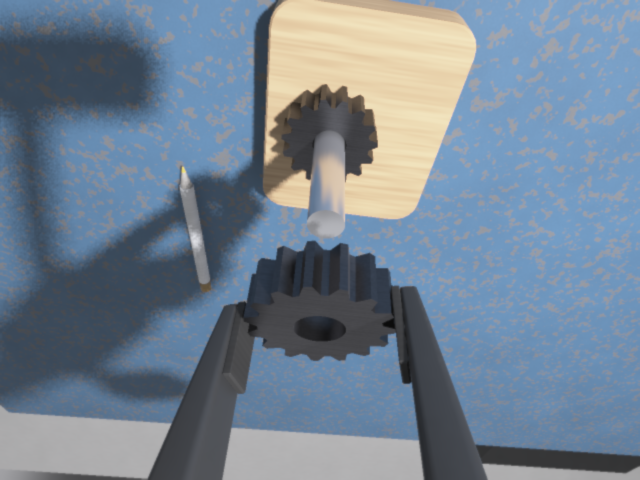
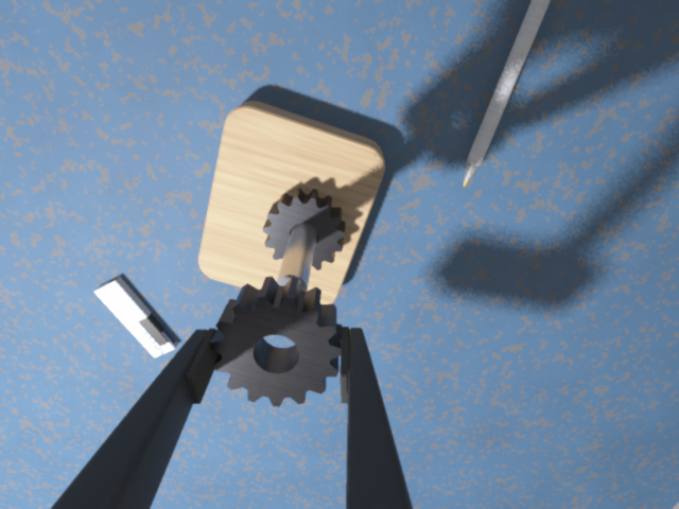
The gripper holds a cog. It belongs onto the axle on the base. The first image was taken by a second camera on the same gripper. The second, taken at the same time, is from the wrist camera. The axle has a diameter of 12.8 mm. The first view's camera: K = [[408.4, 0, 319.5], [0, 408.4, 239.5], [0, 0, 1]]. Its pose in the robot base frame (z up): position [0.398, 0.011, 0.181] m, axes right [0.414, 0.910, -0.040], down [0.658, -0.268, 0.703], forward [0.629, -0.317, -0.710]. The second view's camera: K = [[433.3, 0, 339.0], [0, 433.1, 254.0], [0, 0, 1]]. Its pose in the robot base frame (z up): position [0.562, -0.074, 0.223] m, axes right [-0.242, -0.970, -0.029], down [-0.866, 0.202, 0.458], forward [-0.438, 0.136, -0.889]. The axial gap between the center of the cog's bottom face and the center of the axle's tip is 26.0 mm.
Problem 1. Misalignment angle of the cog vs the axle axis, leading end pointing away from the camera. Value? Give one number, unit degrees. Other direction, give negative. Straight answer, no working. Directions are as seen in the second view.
+5
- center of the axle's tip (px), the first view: (325, 224)
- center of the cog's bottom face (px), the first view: (321, 285)
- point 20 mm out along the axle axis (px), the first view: (323, 270)
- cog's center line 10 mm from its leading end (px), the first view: (320, 316)
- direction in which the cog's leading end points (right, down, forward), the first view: [0.05, -0.76, 0.64]
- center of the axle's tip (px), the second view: (290, 289)
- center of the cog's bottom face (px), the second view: (282, 330)
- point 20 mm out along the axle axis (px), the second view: (283, 319)
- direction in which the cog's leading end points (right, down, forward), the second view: [0.01, -0.38, 0.93]
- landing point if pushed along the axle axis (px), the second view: (291, 289)
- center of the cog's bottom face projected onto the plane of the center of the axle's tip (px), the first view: (324, 224)
